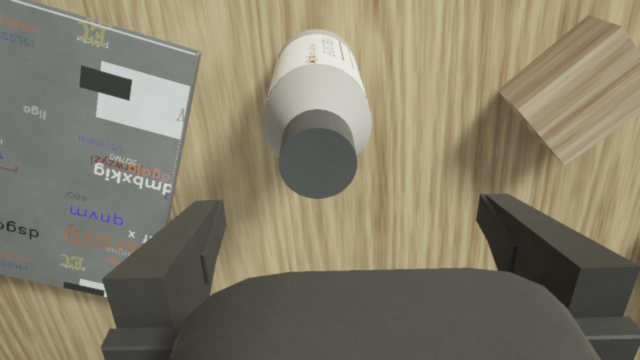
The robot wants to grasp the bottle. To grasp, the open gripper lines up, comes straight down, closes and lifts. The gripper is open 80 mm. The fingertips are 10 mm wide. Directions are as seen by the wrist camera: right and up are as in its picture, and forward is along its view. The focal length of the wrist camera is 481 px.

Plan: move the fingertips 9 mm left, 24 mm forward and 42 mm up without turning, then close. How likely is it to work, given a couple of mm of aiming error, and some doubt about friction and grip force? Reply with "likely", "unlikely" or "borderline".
unlikely

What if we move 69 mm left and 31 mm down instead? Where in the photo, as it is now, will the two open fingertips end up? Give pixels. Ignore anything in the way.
(8, 311) and (261, 305)

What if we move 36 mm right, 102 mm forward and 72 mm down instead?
(331, 335) and (483, 331)

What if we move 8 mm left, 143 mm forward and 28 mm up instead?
(257, 151) and (387, 148)

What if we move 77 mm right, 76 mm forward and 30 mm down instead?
(419, 265) and (587, 261)

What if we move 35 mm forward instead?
(242, 206) and (448, 201)

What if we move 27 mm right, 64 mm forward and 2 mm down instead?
(313, 207) and (491, 203)

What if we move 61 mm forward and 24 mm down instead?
(252, 256) and (432, 252)
